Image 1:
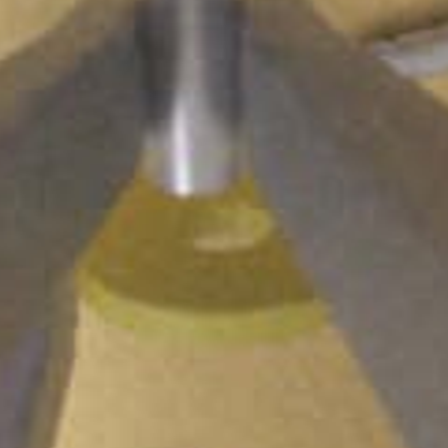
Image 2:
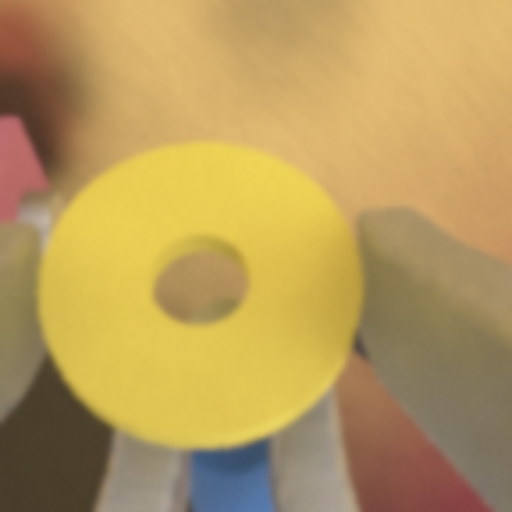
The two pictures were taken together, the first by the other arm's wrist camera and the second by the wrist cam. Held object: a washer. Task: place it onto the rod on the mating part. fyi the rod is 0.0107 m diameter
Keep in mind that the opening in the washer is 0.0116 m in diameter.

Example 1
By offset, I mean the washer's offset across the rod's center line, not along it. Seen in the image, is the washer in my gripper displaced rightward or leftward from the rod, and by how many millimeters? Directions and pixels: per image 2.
Leftward, 2.6 mm
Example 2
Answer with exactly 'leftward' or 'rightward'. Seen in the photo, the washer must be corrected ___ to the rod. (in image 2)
rightward
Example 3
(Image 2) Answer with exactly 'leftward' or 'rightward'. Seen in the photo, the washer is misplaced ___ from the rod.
leftward
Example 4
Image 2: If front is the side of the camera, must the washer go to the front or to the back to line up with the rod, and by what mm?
To the front, 2.6 mm.
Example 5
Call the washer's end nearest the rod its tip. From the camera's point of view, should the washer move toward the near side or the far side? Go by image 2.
Toward the near side.
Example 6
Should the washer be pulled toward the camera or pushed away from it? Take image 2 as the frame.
pulled
